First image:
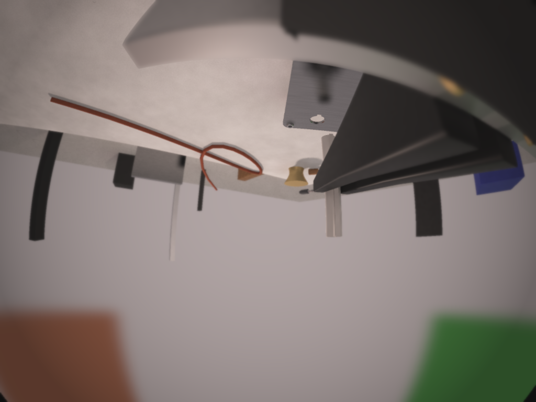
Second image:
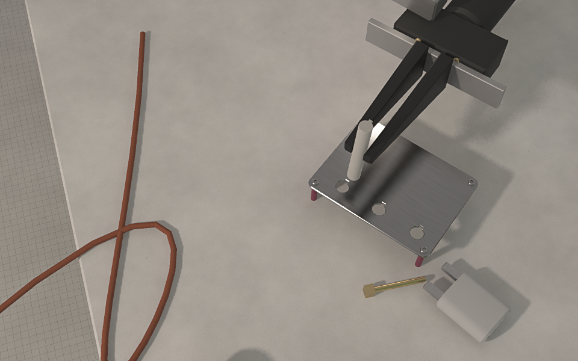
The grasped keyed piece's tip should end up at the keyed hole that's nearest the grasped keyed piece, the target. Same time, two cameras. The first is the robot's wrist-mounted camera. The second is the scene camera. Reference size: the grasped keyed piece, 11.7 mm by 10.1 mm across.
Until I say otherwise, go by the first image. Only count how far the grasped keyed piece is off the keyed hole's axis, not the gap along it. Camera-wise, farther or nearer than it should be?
Nearer

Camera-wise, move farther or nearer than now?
Farther

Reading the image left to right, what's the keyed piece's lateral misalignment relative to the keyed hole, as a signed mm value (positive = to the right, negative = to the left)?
+6.7 mm

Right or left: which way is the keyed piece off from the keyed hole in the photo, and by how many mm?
Right, 6.7 mm

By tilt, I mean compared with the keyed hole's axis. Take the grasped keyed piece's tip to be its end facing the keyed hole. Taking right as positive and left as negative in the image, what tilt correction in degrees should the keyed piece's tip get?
1.8°
